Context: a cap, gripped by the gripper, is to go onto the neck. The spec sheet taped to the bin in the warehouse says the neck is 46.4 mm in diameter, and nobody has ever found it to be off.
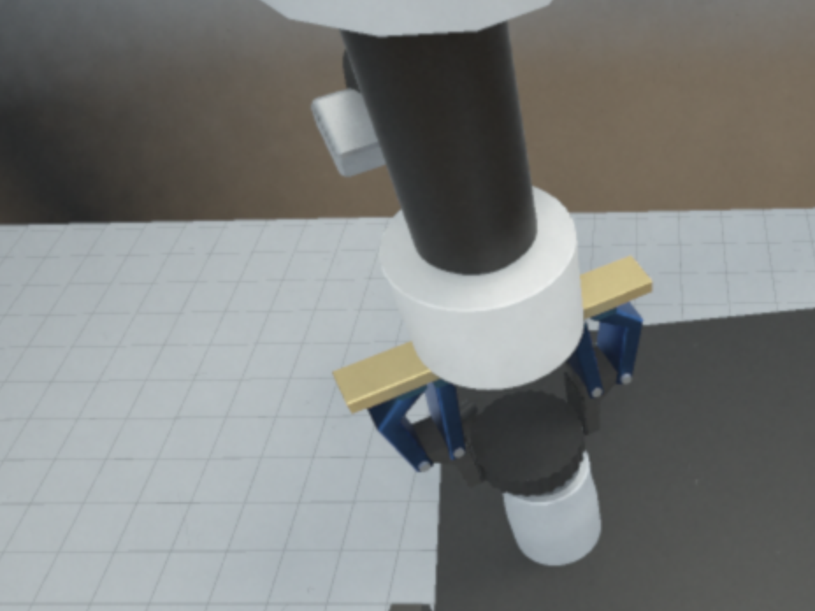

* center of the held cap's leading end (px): (530, 450)
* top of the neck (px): (542, 465)
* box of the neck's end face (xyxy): [498, 430, 586, 502]
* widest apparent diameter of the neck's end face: 89 px
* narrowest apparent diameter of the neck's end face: 71 px
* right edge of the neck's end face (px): (585, 455)
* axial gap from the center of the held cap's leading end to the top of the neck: 15 mm
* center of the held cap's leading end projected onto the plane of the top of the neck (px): (535, 469)

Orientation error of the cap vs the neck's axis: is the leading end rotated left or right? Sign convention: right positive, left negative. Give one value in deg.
-1

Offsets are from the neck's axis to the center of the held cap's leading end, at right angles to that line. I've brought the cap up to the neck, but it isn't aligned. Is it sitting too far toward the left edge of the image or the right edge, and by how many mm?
The left edge, 4 mm

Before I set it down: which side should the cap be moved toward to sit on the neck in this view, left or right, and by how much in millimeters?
Right, 4 millimeters
